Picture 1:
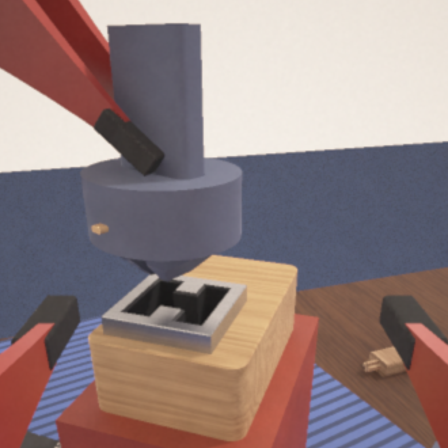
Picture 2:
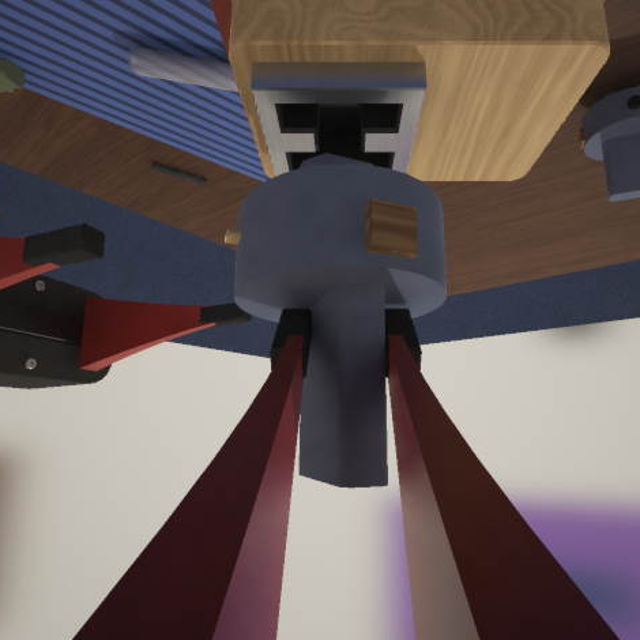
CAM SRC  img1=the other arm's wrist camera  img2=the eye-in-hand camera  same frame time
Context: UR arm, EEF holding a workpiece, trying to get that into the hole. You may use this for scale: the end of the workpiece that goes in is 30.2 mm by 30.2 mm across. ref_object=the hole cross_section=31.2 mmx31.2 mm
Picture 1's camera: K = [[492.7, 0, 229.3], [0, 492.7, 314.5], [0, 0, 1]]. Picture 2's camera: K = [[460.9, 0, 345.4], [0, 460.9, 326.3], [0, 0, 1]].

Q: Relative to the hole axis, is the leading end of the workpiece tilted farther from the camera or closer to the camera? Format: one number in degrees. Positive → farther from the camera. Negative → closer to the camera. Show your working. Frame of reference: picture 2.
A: Leading end at x=339, y=170
50 mm back along its center line: x=339, y=346
If it were straight, that would be at x=339, y=346
The difference has a component of 0.0 px farther from the camera
At about 0.7 px/mm, that's 0.0 / 0.7 = 0.0 mm
Its rear end leans asin(0.0 / 50) = 0° that way
Answer: 0
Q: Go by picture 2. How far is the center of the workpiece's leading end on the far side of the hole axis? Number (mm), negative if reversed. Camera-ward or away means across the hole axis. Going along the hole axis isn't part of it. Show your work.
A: Picture 2: leading end at x=339, y=170, hole at x=339, y=142
Picture 1: leading end at x=168, y=272, hole at x=178, y=299
Let g be the gap along the axis, d the offset away from picture 2's camera, and s the offset to the right in picture 2
s ≈ 0.0 mm
In picture 2 it looks 7.1 mm out along the axis: 0.82 g + 0.57 d = 7.1
In picture 1 it looks -3.4 mm across the axis (right is positive): 0.9 d + 0.44 s = -3.4
Solving: g = 11.3 mm, d = -3.8 mm
Answer: -3.8
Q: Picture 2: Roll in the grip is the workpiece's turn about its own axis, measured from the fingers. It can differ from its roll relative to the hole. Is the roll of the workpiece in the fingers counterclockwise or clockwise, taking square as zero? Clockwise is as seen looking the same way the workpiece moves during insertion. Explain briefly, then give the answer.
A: Across its leading end, its midline runs from x=318, y=165 to x=360, y=174
Square in the fingers, that would run from x=317, y=170 to x=362, y=170
So it's rolled about 22° clockwise
Answer: Clockwise
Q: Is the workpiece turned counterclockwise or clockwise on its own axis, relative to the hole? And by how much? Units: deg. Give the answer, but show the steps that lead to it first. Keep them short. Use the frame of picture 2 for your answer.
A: Across its leading end, its midline runs from x=318, y=165 to x=360, y=174
Matched to the hole, that would run from x=317, y=170 to x=362, y=170
So it's rolled about 22° clockwise
Answer: Clockwise, 22 degrees
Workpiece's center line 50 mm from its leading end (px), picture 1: x=159, y=136
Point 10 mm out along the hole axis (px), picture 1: x=177, y=276
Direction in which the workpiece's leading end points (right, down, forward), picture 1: [0.00, 0.88, 0.48]
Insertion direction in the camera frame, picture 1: [0.00, 0.88, 0.48]
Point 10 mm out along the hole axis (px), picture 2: x=339, y=173
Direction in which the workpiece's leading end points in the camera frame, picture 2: [0.00, -0.98, 0.22]
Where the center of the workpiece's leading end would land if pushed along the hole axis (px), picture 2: x=339, y=134
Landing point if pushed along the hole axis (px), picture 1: x=169, y=297
